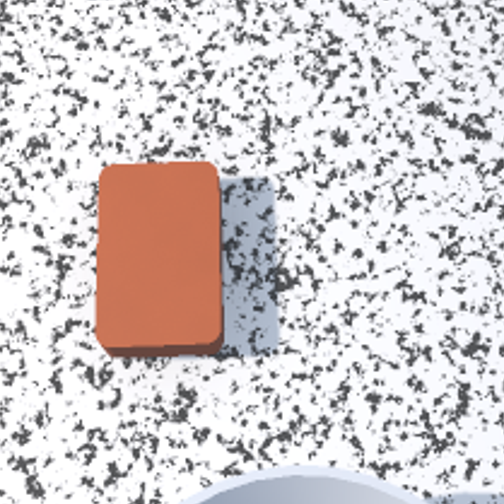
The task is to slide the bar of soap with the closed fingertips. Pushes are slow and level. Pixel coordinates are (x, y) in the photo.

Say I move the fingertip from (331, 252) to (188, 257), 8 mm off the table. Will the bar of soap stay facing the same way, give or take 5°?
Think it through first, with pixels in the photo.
In the photo, it goes mostly left.
The center of mass is at (161, 259).
The push's line passes through the center of mass.
Pushing left, through the center of mass, slides it with almost no turn.
Answer: Yes.
